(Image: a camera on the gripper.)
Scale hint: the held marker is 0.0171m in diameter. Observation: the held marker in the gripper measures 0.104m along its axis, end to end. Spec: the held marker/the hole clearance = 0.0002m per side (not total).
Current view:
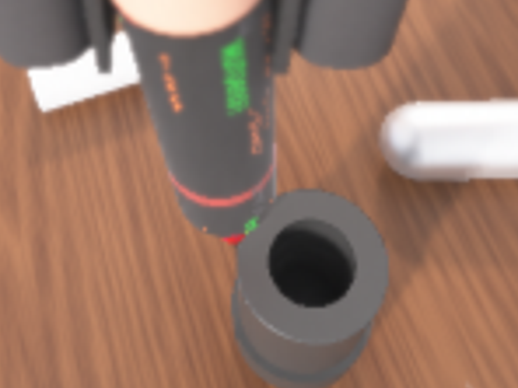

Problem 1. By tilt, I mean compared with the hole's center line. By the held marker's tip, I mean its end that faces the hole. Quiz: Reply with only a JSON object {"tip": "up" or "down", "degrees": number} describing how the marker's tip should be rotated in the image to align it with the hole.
{"tip": "up", "degrees": 2}
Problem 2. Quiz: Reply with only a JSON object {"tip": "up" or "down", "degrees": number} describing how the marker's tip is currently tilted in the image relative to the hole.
{"tip": "down", "degrees": 2}
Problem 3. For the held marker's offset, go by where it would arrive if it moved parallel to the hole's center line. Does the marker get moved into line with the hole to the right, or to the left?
right
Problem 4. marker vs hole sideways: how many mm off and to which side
15.2 mm, left
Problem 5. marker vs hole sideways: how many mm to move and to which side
15.2 mm, right
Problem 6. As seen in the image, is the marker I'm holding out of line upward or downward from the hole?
upward
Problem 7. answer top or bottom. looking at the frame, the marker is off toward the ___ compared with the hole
top
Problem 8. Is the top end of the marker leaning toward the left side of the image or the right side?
Left side
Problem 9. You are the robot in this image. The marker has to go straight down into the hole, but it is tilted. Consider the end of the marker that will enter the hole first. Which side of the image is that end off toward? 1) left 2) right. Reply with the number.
2
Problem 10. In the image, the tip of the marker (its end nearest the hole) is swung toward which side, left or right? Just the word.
right
